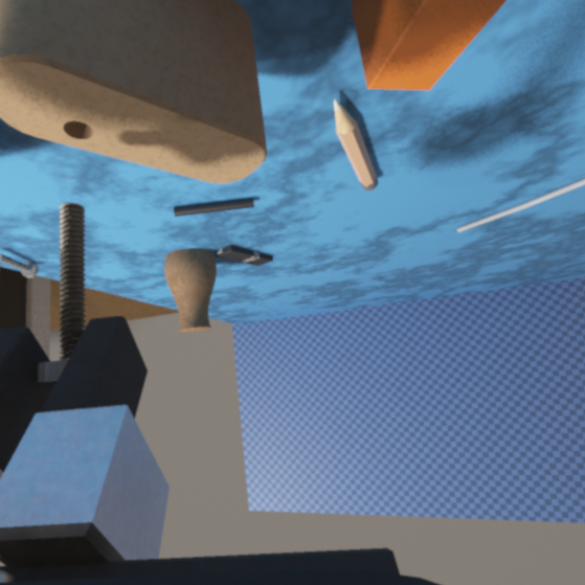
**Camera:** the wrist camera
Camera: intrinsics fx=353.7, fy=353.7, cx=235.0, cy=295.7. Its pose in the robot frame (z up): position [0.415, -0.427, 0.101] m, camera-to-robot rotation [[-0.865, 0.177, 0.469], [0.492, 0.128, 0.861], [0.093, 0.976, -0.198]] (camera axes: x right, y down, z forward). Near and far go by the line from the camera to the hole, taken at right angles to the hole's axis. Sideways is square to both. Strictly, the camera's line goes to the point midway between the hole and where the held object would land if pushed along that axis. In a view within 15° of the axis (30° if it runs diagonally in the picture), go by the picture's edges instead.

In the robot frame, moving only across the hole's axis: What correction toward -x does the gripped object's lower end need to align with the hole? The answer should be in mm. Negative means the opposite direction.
3.2
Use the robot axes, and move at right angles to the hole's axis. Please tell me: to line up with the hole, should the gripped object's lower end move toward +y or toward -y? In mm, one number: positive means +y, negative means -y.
-0.5
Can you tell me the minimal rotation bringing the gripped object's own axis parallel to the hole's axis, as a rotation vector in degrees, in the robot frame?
[0, 0, 0]
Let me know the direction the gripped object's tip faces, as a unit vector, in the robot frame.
[0.00, 0.00, -1.00]
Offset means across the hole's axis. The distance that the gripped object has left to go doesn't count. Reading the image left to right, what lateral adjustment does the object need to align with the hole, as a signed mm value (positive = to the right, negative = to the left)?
+1.5 mm
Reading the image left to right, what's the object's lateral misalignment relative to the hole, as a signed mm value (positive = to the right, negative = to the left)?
-1.5 mm
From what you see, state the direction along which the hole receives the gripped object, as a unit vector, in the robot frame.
[0.00, 0.00, -1.00]
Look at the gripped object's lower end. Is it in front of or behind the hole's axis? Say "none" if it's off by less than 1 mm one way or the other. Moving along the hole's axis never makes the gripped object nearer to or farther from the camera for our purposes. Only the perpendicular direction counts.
Behind
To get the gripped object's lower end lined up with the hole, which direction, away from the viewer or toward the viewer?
Toward
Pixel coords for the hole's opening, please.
(78,130)
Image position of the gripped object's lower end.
(72,207)
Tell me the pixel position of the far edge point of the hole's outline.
(78,139)
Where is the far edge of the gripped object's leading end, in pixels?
(72,212)
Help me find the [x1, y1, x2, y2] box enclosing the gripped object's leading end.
[60, 202, 84, 212]
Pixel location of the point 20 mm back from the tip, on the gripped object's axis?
(72,282)
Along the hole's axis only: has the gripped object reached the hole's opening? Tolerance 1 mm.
No
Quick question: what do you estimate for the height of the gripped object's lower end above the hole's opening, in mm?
20.6 mm
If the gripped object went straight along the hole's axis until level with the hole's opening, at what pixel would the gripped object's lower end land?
(72,136)
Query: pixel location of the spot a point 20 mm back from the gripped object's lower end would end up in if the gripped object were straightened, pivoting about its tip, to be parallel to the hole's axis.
(72,282)
